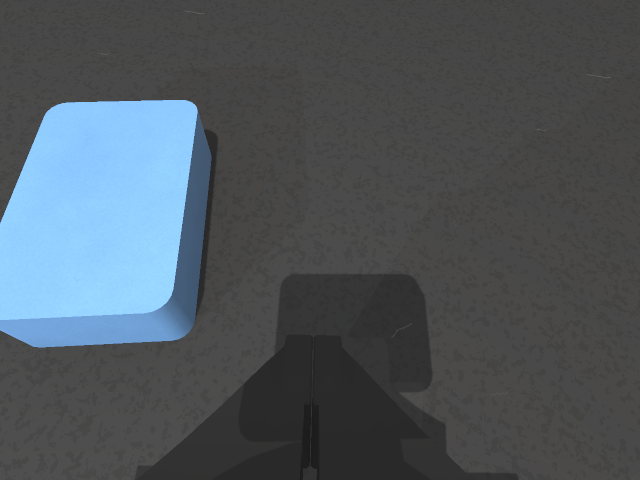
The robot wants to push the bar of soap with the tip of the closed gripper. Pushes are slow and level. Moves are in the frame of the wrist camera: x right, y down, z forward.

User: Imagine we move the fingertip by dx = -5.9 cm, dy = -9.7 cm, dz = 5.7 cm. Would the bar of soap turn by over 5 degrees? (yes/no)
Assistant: yes
